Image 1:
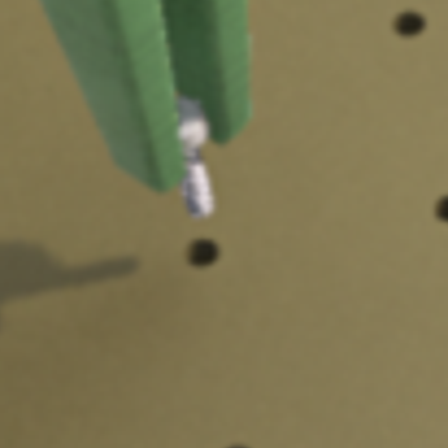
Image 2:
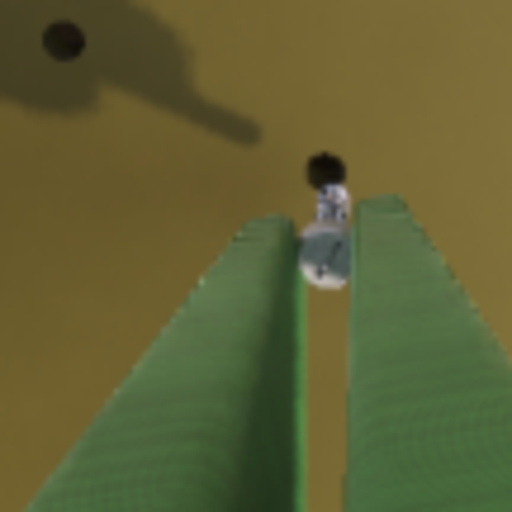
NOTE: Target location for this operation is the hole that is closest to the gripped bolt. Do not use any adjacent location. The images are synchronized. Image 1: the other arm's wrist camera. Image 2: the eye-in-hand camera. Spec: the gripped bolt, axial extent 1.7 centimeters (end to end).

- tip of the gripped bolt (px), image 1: x=199, y=207
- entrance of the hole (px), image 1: x=202, y=252
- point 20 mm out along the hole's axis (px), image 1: x=175, y=146
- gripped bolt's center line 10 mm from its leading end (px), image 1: x=186, y=153
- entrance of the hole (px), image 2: x=325, y=172
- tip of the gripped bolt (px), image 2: x=333, y=198
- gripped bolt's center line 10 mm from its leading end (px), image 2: x=330, y=233
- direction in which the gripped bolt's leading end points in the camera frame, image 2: [0.07, -0.26, 0.96]
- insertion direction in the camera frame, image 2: [0.07, -0.26, 0.96]
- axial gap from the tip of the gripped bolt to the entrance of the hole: 8.0 mm
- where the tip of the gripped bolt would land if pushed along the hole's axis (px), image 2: x=335, y=173
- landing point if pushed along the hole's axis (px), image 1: x=209, y=248
